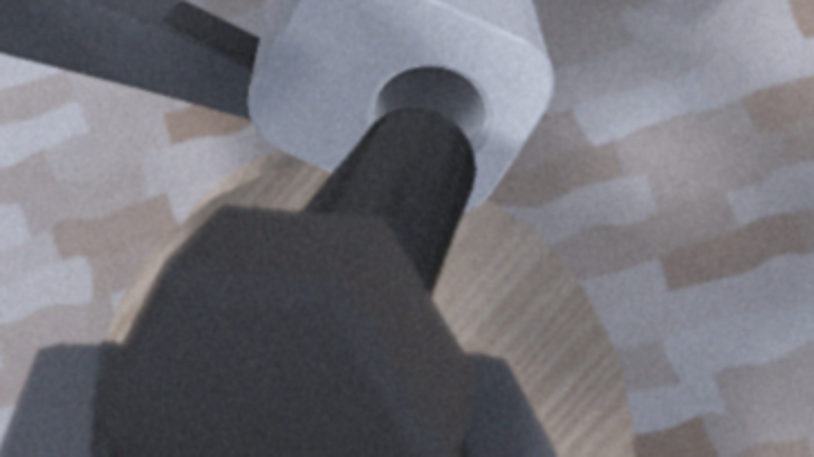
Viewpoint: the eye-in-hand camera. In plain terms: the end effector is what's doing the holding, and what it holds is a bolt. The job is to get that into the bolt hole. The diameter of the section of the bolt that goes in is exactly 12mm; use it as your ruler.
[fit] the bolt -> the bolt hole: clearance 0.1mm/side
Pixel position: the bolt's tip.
(418, 159)
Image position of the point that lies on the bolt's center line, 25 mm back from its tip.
(367, 247)
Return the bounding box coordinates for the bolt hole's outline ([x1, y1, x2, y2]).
[374, 69, 485, 163]
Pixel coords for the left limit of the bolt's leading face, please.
(363, 158)
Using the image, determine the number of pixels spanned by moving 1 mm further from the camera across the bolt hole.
7.7
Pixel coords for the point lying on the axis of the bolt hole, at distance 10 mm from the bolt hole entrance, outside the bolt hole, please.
(434, 169)
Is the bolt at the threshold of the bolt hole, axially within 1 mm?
no
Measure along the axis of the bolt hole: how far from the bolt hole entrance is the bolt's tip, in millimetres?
11.1 mm
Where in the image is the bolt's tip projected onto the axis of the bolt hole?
(434, 175)
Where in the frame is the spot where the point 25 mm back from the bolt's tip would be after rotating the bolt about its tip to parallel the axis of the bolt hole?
(430, 336)
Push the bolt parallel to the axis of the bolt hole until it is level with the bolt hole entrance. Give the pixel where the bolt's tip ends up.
(415, 102)
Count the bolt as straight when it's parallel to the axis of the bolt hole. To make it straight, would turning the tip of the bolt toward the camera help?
Yes
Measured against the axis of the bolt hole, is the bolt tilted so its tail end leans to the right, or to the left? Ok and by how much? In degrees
10° left
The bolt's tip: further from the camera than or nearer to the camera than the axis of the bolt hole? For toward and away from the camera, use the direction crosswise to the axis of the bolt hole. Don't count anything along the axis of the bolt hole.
nearer
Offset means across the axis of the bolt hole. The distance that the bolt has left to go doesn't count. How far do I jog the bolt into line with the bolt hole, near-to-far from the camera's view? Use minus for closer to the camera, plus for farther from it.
+1.9 mm
